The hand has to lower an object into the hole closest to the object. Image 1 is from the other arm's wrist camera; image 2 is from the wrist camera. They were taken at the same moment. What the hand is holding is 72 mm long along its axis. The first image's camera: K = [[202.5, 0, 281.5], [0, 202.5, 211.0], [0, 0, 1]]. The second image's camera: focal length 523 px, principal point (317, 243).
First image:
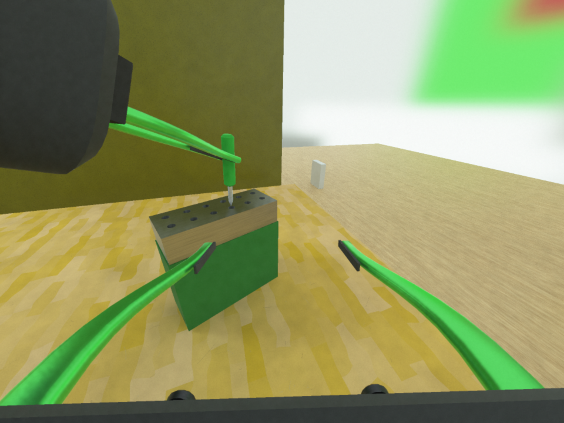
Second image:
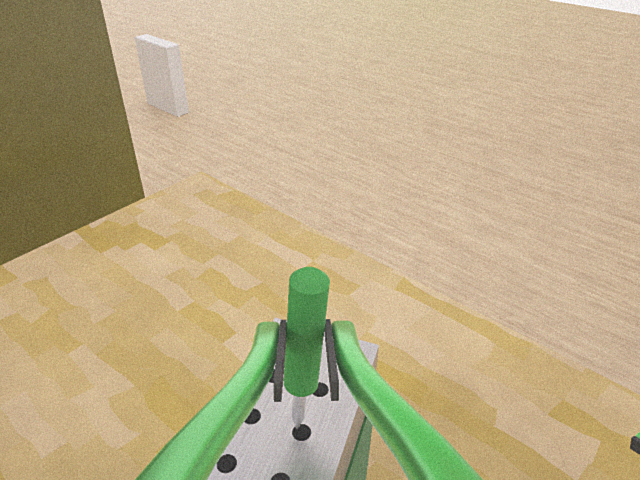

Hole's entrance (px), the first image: (231, 207)
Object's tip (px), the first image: (231, 205)
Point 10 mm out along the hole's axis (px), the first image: (230, 198)
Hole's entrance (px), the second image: (301, 432)
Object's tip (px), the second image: (297, 428)
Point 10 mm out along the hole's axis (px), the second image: (301, 415)
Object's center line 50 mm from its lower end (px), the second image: (305, 330)
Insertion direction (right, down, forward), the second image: [-0.01, 0.80, 0.60]
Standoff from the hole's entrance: 1.0 mm
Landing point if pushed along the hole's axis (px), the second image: (297, 429)
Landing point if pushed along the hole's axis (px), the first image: (231, 206)
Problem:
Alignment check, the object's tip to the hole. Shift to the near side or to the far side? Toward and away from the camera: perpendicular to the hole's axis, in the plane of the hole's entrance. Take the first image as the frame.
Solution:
Near side
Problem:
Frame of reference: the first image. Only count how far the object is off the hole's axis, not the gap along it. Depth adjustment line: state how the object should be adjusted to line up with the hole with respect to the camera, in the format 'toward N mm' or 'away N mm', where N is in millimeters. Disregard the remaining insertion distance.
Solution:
toward 2.0 mm
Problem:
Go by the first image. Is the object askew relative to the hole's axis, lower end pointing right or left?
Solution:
Left
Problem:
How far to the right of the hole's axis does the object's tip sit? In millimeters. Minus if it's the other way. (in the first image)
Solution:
-0.4
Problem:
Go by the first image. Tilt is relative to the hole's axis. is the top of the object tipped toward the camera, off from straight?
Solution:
yes
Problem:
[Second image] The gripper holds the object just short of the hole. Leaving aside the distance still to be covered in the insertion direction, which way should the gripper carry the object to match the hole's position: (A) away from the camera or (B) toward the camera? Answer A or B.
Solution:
B
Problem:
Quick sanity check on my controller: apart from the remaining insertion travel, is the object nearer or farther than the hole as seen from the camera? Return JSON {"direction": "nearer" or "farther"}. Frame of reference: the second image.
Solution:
{"direction": "farther"}
